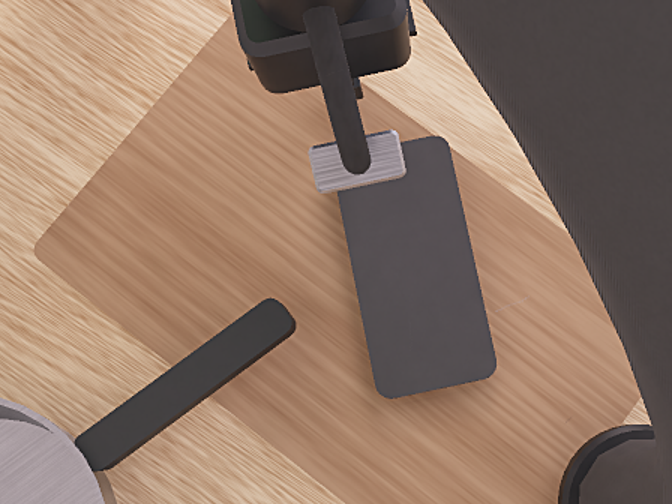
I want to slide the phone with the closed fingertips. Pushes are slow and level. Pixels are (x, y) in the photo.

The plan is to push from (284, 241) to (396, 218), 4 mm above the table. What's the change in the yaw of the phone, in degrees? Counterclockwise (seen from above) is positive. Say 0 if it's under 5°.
-23
